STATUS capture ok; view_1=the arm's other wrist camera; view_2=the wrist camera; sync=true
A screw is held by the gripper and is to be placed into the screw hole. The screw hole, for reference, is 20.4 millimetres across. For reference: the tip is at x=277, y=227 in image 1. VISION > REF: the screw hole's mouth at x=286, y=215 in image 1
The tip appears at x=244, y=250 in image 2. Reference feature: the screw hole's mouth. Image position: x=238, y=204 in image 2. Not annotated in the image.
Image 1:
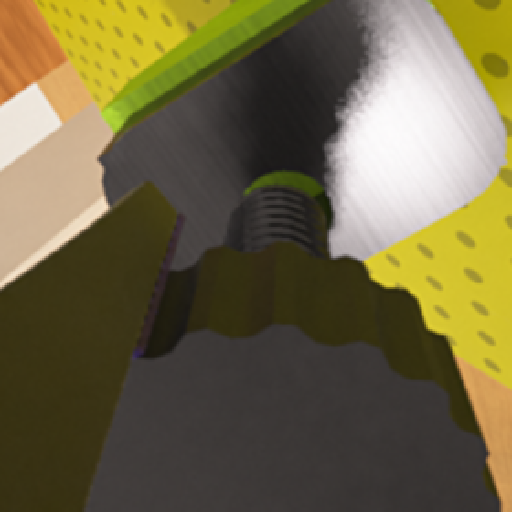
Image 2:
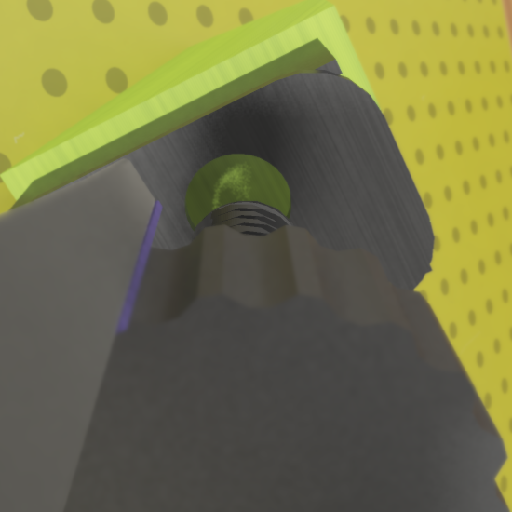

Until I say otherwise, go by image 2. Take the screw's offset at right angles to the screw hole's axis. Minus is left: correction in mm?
-1 mm
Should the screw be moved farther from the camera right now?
No
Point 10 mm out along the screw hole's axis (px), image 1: x=285, y=239
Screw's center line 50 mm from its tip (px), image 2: x=252, y=450
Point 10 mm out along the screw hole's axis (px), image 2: x=238, y=225
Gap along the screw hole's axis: 12 mm
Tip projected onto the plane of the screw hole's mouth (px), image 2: x=243, y=223
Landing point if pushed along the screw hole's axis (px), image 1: x=279, y=199
